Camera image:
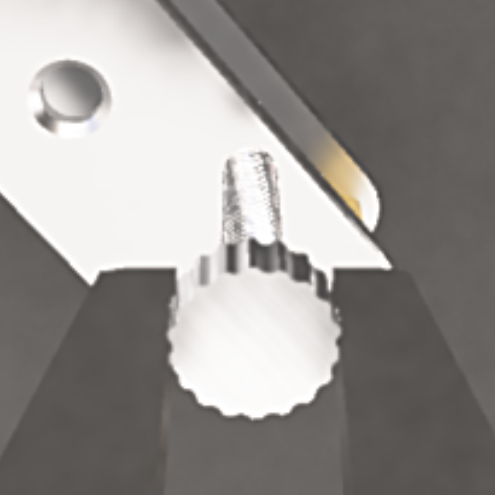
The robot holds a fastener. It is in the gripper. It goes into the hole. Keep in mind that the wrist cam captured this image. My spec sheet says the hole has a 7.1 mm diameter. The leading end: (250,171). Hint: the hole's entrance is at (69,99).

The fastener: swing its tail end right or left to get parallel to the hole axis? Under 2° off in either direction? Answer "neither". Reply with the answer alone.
neither
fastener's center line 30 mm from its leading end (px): (253,314)
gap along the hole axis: 0.011 m
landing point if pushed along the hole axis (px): (250,131)
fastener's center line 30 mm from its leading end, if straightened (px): (247,318)
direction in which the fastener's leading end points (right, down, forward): [-0.02, -0.38, 0.93]
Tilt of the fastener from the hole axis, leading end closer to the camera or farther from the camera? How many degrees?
farther, 1°
